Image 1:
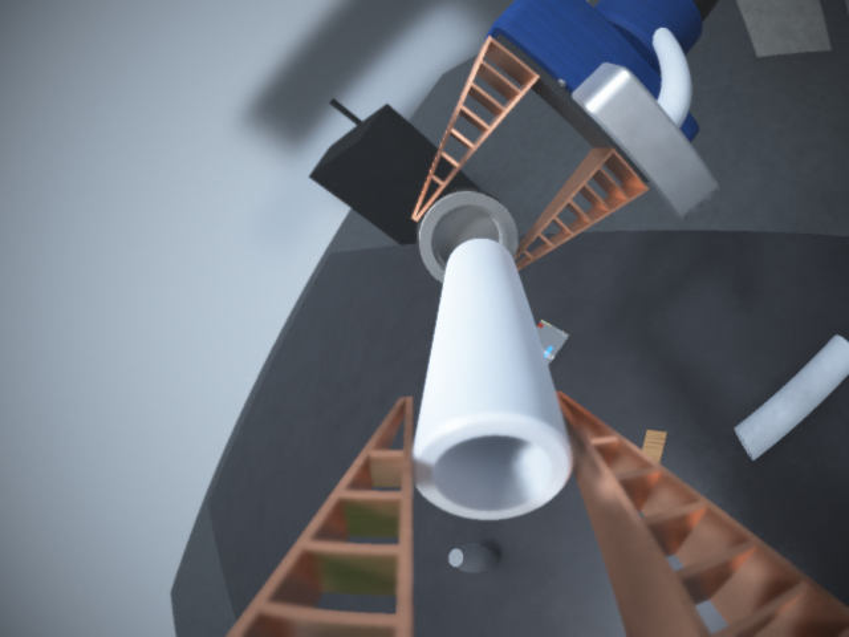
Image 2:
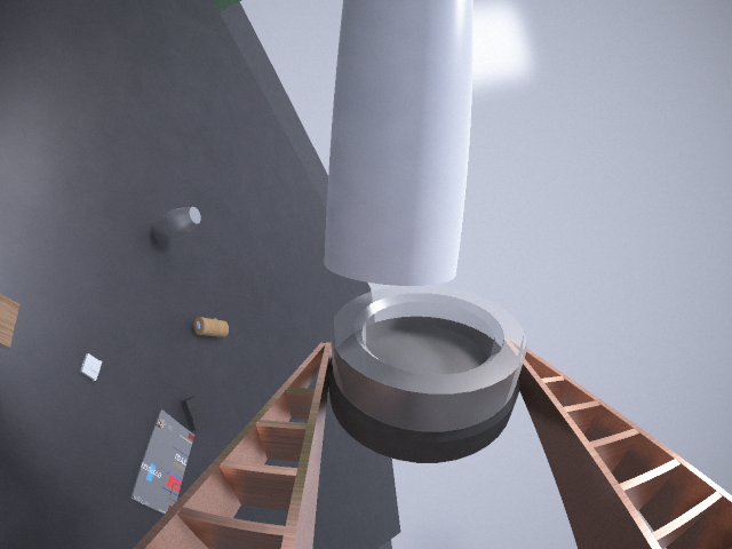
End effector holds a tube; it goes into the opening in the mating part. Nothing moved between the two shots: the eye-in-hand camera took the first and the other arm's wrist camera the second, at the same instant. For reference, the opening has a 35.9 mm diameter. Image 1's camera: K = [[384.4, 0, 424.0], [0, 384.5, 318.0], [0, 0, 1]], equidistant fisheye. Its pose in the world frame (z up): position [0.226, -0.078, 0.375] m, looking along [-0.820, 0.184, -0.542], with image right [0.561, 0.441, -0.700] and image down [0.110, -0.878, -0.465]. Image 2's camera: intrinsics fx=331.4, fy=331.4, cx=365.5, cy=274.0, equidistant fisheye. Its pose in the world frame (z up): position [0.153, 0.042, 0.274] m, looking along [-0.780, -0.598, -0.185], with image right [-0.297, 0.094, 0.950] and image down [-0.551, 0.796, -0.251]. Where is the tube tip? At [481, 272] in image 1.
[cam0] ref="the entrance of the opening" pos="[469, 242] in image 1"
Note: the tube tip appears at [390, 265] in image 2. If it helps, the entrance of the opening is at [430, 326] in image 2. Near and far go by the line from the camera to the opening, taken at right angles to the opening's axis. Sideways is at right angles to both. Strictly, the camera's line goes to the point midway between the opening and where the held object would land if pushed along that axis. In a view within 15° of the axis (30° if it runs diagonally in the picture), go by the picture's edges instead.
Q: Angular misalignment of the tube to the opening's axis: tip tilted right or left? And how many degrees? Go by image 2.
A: left, 3°

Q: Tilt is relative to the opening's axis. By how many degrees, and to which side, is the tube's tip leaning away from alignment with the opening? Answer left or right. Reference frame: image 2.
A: 3 degrees, left

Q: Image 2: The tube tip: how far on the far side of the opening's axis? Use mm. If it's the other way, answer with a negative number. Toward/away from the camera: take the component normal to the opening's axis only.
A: 5.1

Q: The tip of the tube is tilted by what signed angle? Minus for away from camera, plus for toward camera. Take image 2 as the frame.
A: +8°

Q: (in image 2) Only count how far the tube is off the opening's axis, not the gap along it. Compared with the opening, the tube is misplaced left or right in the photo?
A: Left
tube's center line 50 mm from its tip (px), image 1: [484, 316]
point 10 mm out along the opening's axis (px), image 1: [472, 246]
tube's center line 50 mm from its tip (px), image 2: [404, 74]
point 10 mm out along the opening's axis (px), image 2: [433, 292]
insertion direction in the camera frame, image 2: [0.00, 0.92, 0.39]
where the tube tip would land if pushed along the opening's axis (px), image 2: [388, 314]
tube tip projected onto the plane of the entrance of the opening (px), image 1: [476, 264]

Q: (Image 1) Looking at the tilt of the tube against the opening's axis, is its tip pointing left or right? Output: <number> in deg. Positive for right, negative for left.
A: 8

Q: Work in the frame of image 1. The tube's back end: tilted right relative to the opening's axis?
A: no
